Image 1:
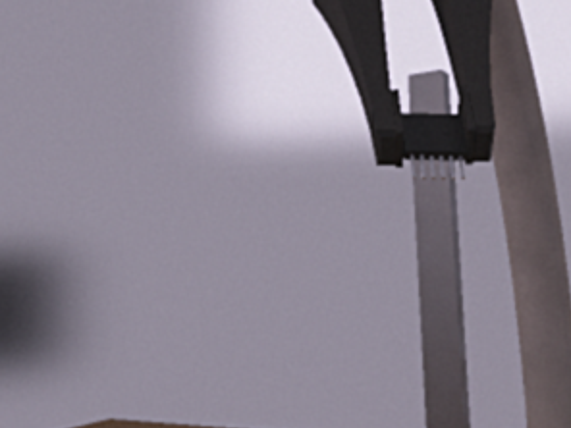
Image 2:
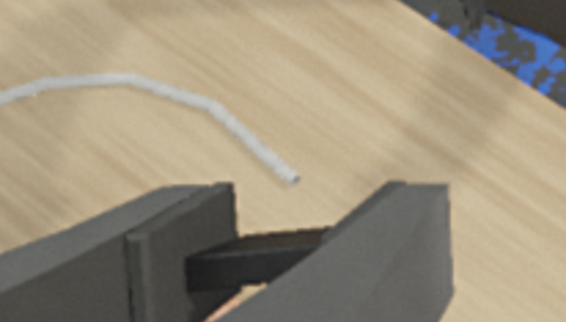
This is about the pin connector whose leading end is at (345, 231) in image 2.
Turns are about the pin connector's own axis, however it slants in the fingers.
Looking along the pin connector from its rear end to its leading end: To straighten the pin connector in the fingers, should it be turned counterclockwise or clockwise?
clockwise
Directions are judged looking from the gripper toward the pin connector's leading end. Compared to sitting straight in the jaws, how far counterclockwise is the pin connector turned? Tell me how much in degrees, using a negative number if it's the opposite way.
5
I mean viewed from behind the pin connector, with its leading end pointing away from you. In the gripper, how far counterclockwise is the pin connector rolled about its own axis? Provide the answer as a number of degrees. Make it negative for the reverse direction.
5
